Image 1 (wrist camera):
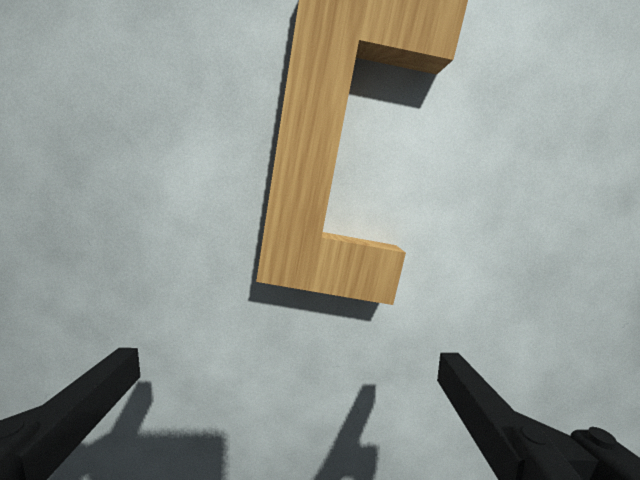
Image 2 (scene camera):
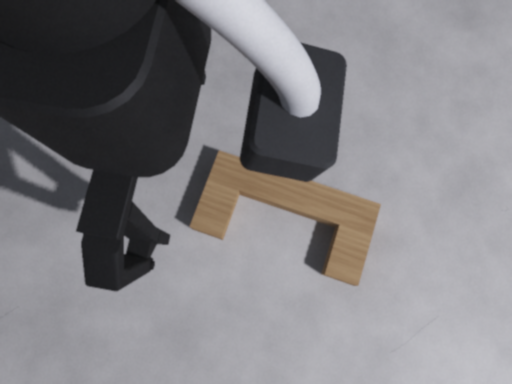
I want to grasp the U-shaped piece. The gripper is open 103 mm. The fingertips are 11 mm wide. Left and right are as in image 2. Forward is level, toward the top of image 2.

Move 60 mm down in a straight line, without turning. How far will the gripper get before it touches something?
About 43 mm
